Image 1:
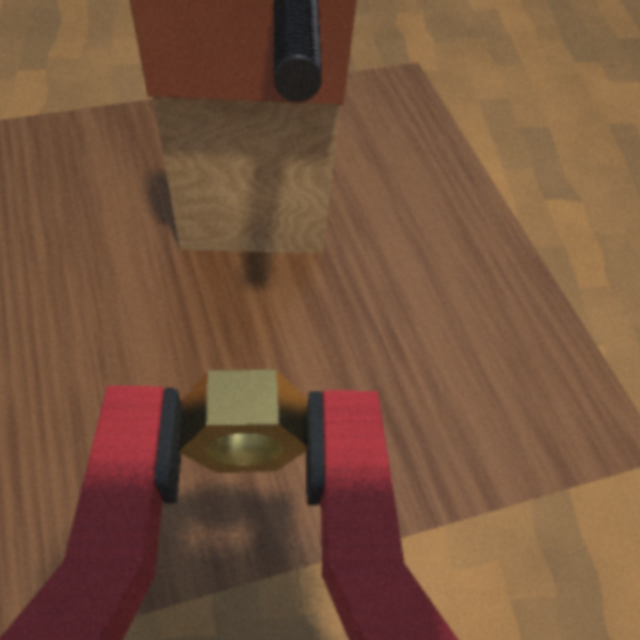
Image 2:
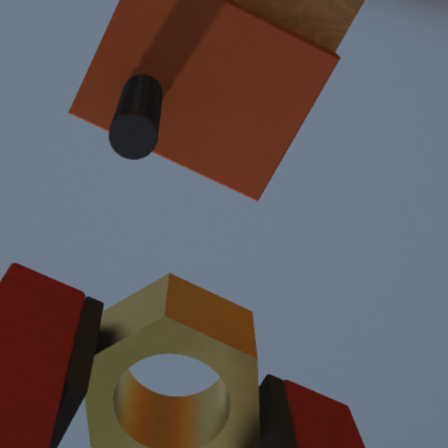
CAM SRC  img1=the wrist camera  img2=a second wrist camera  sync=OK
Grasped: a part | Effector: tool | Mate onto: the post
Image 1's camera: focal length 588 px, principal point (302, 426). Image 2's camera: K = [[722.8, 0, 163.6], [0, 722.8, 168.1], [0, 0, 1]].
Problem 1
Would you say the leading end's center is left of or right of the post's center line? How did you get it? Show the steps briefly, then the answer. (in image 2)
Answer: Leading end at (175, 352), post at (132, 137)
Gap along the axis ≈ 85.0 mm
Pushed straight on, it lands at (180, 141)
Its miss has a component of 47.4 px right
Scale that way ≈ 4.27 px/mm
Offset = 47.4 / 4.27 = 11.1 mm
So: Right
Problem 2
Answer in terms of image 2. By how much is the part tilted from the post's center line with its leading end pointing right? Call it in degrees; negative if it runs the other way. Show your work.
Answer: Leading end at (175, 352)
10 mm back along its center line: (171, 403)
If it were straight, that would be at (174, 404)
The difference has a component of 3.2 px left
At about 9.03 px/mm, that's 3.2 / 9.03 = 0.4 mm
Its tail end leans asin(0.4 / 10) = 2° that way, so its leading end points right
So: 2
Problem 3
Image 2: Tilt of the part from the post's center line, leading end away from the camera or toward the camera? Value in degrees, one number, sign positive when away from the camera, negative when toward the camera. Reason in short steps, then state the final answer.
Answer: Leading end at (175, 352)
10 mm back along its center line: (171, 403)
If it were straight, that would be at (174, 404)
The difference has a component of 1.0 px toward the camera
At about 7.51 px/mm, that's 1.0 / 7.51 = 0.1 mm
Its tail end leans asin(0.1 / 10) = 1° that way, so its leading end points away from the camera
So: 1
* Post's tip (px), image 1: (297, 80)
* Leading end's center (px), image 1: (244, 398)
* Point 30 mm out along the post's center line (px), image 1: (299, 167)
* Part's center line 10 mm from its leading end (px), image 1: (244, 449)
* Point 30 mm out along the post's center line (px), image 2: (122, 183)
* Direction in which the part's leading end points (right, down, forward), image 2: [0.06, -0.32, 0.94]
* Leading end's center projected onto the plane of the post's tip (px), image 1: (254, 94)
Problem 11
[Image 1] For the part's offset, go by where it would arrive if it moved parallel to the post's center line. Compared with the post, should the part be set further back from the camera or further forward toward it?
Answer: Further forward
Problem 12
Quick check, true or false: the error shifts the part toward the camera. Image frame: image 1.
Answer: False
